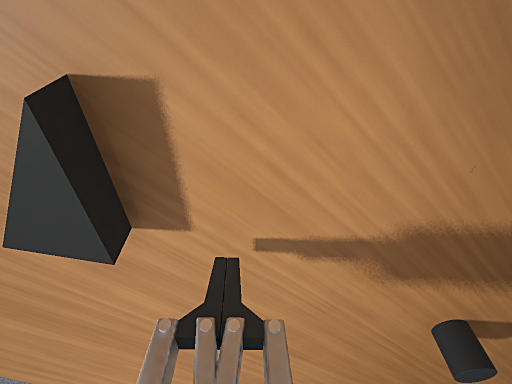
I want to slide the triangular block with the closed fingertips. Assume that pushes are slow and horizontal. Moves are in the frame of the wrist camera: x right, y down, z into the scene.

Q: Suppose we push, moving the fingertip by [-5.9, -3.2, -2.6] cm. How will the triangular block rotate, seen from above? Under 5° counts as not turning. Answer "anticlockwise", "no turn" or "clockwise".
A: no turn
